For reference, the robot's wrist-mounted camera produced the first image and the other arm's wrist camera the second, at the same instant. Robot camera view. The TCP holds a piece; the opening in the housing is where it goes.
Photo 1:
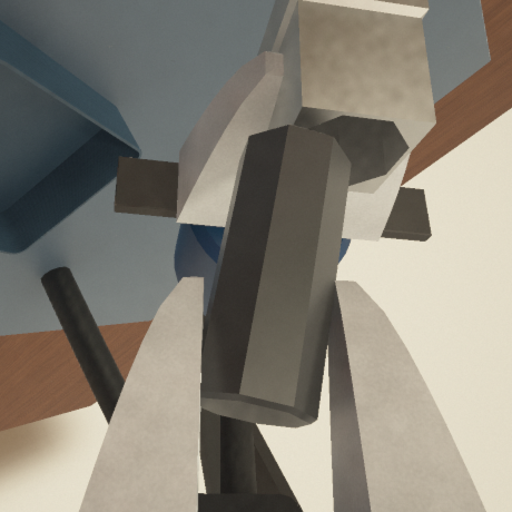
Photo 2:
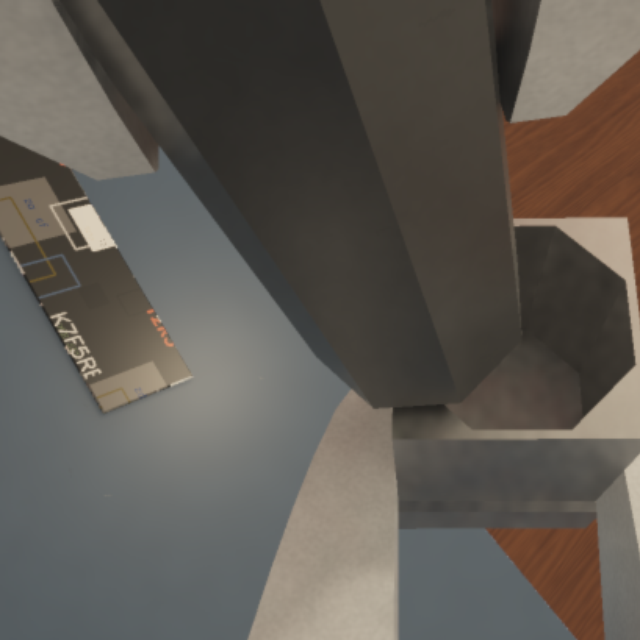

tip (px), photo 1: (294, 158)
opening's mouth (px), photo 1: (342, 155)
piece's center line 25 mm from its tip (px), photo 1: (280, 239)
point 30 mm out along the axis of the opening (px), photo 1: (349, 255)
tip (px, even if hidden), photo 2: (417, 314)
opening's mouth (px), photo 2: (516, 322)
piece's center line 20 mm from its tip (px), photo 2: (386, 232)
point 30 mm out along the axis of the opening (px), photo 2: (552, 185)
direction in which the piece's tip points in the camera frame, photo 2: [0.20, 0.33, 0.92]
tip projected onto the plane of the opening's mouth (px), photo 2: (417, 323)
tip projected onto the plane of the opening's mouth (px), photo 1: (294, 150)
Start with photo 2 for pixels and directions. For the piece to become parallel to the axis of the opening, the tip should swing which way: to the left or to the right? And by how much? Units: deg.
10 deg left
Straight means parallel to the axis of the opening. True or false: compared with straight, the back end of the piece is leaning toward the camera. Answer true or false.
true
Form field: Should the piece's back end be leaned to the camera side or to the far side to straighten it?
The back end should be leaned 2° to the far side.
